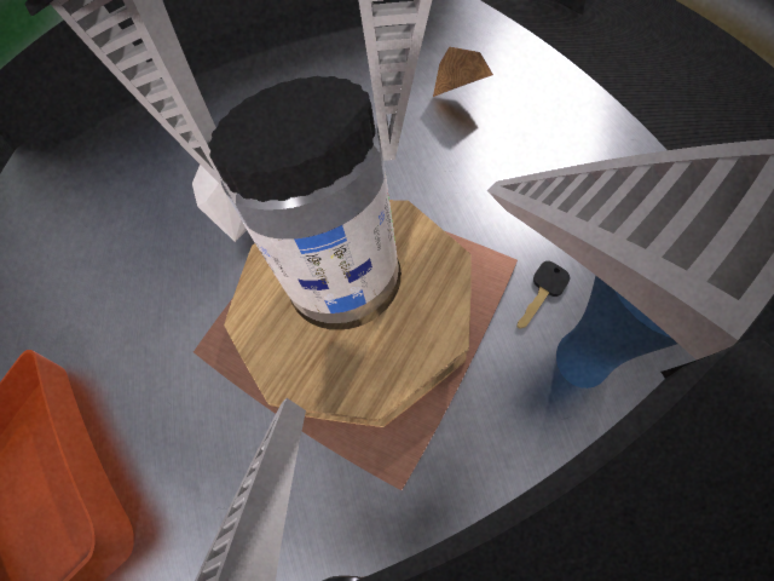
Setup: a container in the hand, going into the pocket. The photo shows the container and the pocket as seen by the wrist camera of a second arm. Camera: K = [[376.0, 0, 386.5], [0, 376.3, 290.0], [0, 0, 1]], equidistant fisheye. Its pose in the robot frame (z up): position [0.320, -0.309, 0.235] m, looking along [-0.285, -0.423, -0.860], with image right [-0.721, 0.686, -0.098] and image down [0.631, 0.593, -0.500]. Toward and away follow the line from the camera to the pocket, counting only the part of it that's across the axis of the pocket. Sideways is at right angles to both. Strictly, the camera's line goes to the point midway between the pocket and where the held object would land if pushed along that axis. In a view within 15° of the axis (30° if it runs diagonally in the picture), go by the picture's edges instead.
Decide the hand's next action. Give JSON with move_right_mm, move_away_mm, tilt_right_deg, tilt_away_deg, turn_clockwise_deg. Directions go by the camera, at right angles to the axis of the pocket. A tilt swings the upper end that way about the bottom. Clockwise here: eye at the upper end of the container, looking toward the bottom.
{"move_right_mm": 0.1, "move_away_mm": 0.8, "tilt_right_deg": 0, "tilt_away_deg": 0, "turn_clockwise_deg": 0}

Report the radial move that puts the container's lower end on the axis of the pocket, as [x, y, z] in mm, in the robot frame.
[-0.4, -0.7, 0.0]

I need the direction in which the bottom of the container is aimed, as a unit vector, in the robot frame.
[0.00, 0.00, -1.00]
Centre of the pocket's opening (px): [343, 276]
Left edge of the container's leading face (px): [292, 291]
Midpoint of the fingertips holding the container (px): [303, 162]
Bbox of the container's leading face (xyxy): [291, 231, 394, 321]
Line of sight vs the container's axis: 35°
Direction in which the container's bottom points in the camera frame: [0.10, 0.50, 0.86]
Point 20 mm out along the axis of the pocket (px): [335, 255]
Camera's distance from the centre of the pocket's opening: 20.0 cm
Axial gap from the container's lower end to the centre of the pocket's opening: 4.8 mm
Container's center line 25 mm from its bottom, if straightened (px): [331, 244]
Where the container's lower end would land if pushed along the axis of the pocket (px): [343, 278]
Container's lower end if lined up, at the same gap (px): [341, 272]
